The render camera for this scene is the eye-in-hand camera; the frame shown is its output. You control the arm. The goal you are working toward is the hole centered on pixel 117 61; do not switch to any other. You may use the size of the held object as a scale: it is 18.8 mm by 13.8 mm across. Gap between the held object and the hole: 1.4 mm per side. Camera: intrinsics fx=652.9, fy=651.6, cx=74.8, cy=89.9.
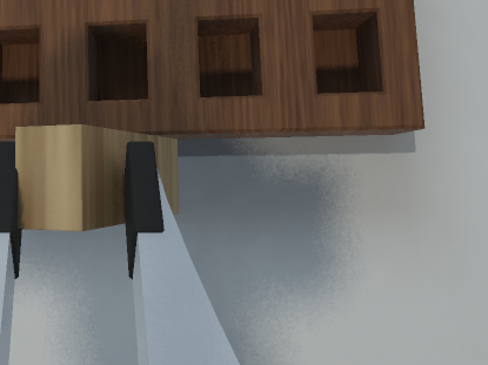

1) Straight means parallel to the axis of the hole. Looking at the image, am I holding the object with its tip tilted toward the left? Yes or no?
No

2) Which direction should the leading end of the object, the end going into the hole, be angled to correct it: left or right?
left

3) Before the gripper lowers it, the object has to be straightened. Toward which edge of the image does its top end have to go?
Right

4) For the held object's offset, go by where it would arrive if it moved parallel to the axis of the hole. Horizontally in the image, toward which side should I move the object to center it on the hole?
The left.

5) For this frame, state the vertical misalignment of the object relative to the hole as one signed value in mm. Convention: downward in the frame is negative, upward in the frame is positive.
-32.0 mm

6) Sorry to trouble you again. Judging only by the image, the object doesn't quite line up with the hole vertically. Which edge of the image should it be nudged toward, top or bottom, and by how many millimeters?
Top, 32.0 mm
